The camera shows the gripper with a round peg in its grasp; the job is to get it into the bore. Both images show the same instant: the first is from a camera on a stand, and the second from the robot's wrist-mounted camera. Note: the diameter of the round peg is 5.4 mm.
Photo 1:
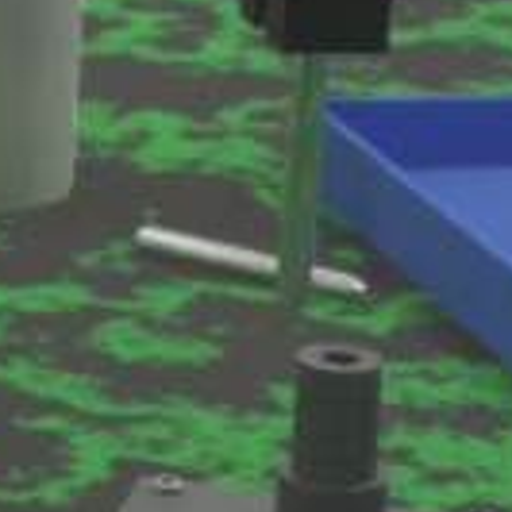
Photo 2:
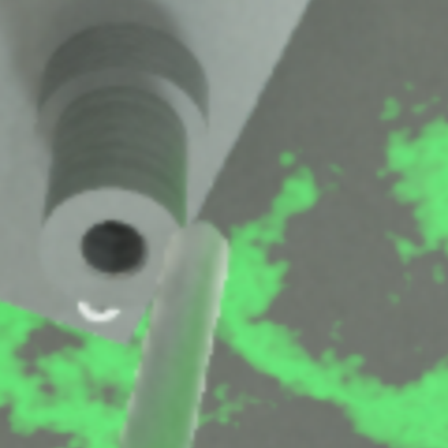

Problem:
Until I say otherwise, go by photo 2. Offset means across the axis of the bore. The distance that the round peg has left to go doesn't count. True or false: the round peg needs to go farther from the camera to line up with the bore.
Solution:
True
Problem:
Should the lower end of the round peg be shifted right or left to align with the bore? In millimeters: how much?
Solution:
8.0 mm left
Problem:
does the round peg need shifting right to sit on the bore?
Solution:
no
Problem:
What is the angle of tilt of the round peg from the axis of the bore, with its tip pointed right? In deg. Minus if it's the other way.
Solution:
6
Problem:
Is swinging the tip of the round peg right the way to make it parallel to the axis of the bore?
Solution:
no
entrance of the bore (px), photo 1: x=339, y=357
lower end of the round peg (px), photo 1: x=291, y=309
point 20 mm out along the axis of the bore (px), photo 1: x=347, y=230
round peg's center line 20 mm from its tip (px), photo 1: x=301, y=187
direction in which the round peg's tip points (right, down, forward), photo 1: [-0.05, 0.96, 0.27]
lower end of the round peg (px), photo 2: x=203, y=230
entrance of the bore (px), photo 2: x=112, y=250
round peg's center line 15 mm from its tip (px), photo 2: x=180, y=332
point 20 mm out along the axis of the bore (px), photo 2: x=100, y=387
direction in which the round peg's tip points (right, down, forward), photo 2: [0.11, -0.59, 0.80]
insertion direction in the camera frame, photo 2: [0.00, -0.60, 0.80]
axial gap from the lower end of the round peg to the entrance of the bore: 5.2 mm
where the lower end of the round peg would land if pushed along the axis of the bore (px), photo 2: x=203, y=197
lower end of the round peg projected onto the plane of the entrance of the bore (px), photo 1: x=289, y=341
